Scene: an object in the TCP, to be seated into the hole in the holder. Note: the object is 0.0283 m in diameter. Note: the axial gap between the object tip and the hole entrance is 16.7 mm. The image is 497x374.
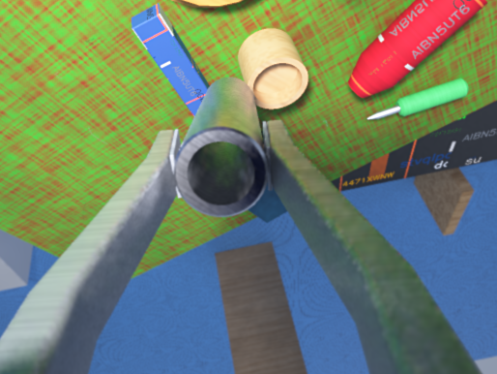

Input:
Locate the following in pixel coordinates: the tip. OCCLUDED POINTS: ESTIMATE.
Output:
(229, 102)
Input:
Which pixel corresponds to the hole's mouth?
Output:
(277, 84)
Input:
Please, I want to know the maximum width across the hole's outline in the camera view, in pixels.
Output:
51 px
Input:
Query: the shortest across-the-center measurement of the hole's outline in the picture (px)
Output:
39 px
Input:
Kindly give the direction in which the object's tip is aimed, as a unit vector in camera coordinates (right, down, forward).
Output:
[0.03, -0.33, 0.94]
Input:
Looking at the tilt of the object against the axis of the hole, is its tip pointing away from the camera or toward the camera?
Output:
Away
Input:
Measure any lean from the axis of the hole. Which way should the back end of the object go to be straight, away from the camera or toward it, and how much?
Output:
Away from the camera, 32 degrees.
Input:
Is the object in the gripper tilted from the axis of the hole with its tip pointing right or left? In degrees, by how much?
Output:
Right, 1°
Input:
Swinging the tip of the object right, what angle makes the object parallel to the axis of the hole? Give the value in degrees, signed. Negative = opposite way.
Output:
-1
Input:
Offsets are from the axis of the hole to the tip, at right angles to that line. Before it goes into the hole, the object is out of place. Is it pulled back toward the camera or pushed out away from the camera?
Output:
Pulled back
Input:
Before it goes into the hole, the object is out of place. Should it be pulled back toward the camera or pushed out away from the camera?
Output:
Pushed out
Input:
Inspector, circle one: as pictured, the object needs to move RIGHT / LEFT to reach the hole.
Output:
Right
